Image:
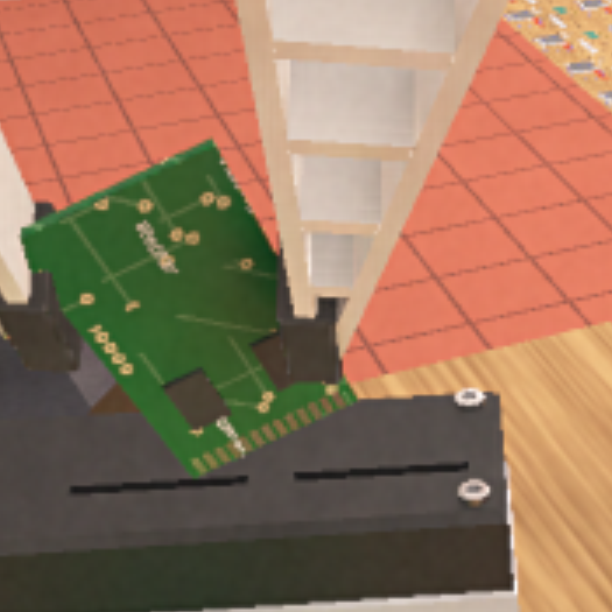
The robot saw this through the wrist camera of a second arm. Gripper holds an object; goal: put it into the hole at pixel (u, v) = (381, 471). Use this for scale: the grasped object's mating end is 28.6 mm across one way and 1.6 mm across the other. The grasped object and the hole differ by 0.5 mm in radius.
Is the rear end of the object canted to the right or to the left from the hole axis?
Left

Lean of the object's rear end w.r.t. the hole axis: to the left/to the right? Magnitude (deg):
Left, 15°

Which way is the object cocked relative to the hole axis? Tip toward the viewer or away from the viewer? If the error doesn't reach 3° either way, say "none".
Away

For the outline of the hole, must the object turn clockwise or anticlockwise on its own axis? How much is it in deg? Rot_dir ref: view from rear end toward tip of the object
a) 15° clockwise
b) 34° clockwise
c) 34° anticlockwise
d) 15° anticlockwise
a

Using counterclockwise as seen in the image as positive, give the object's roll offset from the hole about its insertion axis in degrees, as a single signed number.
15

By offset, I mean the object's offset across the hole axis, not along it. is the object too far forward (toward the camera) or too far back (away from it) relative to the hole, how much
too far forward, 7.7 mm

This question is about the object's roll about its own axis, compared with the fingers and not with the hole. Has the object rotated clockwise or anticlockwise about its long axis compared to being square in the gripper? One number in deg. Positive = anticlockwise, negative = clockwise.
20

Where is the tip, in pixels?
(274, 436)

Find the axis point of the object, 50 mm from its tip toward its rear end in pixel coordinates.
(114, 196)

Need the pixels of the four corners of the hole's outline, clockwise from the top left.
(294, 472), (468, 462), (469, 470), (293, 481)

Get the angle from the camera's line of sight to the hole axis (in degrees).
57°

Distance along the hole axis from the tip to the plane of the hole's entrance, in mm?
14.0 mm

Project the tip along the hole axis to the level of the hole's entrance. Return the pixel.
(289, 510)

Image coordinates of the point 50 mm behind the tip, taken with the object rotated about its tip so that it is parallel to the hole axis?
(207, 108)
